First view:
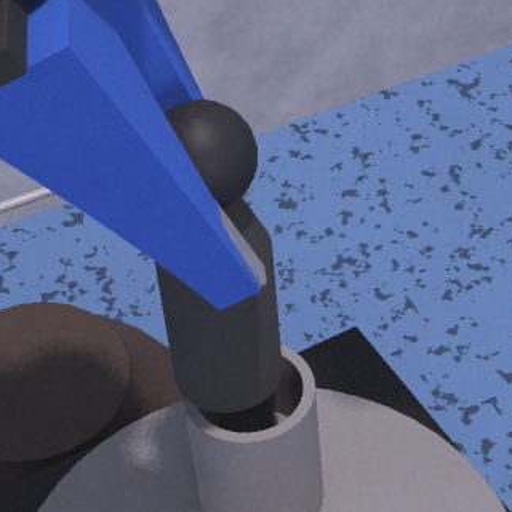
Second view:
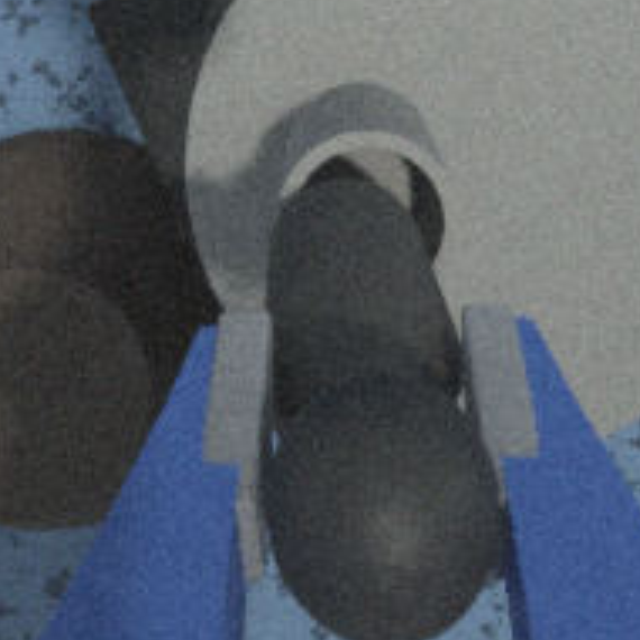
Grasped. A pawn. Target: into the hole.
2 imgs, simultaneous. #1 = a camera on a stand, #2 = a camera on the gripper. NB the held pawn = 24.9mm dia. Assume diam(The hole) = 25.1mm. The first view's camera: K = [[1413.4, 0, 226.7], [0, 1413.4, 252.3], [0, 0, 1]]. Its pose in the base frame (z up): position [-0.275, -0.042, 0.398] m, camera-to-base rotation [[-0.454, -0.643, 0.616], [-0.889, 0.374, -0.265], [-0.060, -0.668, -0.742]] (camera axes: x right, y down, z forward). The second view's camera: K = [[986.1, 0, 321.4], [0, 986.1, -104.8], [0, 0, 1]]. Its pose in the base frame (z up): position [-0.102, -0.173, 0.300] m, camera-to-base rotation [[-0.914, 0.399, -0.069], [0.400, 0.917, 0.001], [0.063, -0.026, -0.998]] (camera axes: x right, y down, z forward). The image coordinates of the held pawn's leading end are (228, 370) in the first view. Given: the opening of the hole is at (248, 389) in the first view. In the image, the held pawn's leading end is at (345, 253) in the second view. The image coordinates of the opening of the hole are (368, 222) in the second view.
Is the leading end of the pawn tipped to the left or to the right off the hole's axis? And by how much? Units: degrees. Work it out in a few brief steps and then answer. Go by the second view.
Leading end at (345, 253)
50 mm back along its center line: (369, 413)
If it were straight, that would be at (353, 418)
The difference has a component of 16.4 px to the right
At about 8.97 px/mm, that's 16.4 / 8.97 = 1.8 mm
Its tail end leans asin(1.8 / 50) = 2° that way, so its leading end points to the left
Final answer: 2° left
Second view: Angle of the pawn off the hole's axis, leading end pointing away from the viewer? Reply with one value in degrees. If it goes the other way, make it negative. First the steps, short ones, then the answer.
If it were straight, the pawn would be seen about 20° from end-on
It's seen about 20° from end-on
Its tail end leans 20 - 20 = 0°
Final answer: 0
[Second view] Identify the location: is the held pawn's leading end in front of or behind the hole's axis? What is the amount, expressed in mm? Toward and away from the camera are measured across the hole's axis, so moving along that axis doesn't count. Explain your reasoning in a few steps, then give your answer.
The second view: leading end at (345, 253), hole at (368, 222)
The first view: leading end at (228, 370), hole at (248, 389)
Let g be the gap along the axis, d the offset away from the second view's camera, and s the offset to the right in the second view
s ≈ -4.3 mm
In the second view it looks 4.3 mm out along the axis: 0.32 g + 0.95 d + 0.04 s = 4.3
In the first view it looks 4.9 mm out along the axis: 0.65 g - 0.04 d - 0.76 s = 4.9
Solving: g = 2.7 mm, d = 3.8 mm
Final answer: 3.8 mm behind
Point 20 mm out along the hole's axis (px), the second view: (374, 269)
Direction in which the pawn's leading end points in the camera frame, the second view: [-0.03, 0.01, 1.00]
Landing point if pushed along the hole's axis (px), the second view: (344, 247)
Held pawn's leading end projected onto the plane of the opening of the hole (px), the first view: (229, 378)
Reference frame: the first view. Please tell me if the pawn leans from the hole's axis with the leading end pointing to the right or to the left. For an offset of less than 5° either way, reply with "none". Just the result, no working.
none
